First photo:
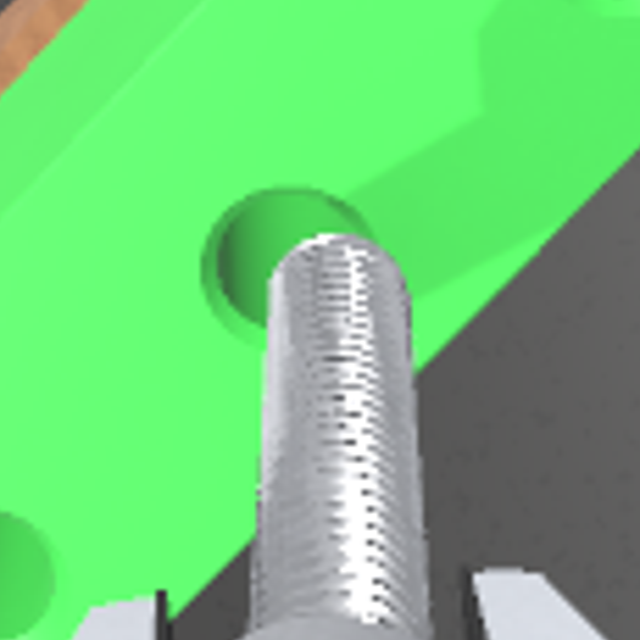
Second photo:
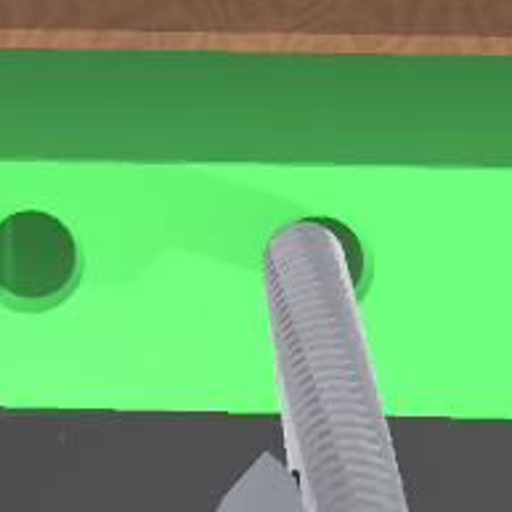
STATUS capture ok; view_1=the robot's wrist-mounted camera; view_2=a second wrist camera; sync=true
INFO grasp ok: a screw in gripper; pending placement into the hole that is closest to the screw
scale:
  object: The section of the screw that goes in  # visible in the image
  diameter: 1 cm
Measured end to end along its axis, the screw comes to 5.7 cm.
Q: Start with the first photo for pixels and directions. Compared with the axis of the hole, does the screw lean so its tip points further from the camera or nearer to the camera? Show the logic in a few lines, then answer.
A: Tip at (339, 293)
30 mm back along its center line: (339, 536)
If it were straight, that would be at (380, 517)
The difference has a component of 15.5 px further from the camera
At about 15.97 px/mm, that's 15.5 / 15.97 = 1.0 mm
Its rear end leans asin(1.0 / 30) = 2° that way, so its tip points nearer to the camera
Answer: nearer
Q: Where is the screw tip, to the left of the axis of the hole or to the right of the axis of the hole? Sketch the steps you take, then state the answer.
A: Tip at (339, 293), hole at (291, 271)
Gap along the axis ≈ 3.5 mm
Pushed straight in, it lands at (336, 272)
Its miss has a component of 44.4 px to the right
Scale that way ≈ 13.78 px/mm
Offset = 44.4 / 13.78 = 3.2 mm
Answer: right
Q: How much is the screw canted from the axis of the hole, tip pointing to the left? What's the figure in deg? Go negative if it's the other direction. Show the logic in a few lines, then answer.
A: Tip at (339, 293)
30 mm back along its center line: (339, 536)
If it were straight, that would be at (380, 517)
The difference has a component of 43.4 px to the left
At about 17.41 px/mm, that's 43.4 / 17.41 = 2.5 mm
Its rear end leans asin(2.5 / 30) = 5° that way, so its tip points to the right
Answer: -5
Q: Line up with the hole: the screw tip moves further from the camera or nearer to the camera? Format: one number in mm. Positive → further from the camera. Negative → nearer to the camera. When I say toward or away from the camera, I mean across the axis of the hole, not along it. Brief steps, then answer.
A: The first photo: tip at (339, 293), hole at (291, 271)
The second photo: tip at (302, 260), hole at (319, 265)
Let g be the gap along the axis, d the offset away from the first photo's camera, and s the offset to the right in the first photo
s ≈ 3.2 mm
In the first photo it looks 1.9 mm out along the axis: 0.41 g + 0.91 d - 0.02 s = 1.9
In the second photo it looks -0.6 mm out along the axis: 0.48 g - 0.63 d - 0.61 s = -0.6
Solving: g = 3.6 mm, d = 0.6 mm
Answer: -0.6
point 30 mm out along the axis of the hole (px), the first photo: (318, 483)
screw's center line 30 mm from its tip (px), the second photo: (337, 438)
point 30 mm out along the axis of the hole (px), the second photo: (330, 432)
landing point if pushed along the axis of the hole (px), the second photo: (301, 244)
